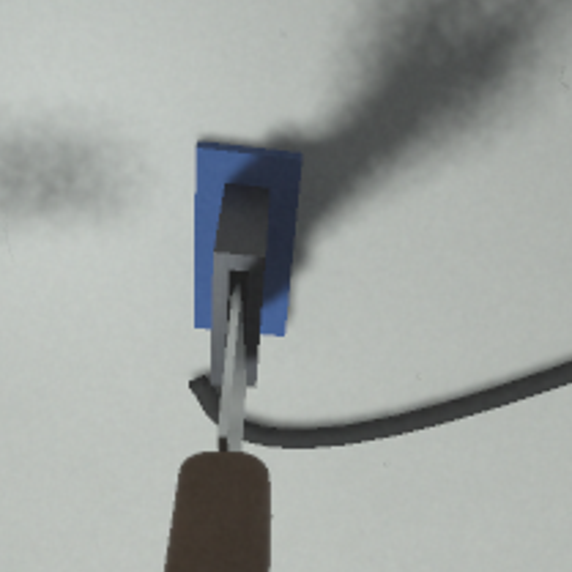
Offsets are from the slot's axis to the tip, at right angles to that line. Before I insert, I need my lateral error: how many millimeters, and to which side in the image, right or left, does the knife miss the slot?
1.0 mm, right

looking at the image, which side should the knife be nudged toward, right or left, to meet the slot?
left

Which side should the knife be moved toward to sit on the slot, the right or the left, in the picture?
left

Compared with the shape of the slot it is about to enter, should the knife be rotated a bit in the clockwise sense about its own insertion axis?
Yes

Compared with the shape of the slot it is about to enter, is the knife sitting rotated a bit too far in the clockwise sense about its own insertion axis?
No

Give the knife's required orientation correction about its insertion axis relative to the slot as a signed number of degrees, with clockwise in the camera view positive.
6.2°
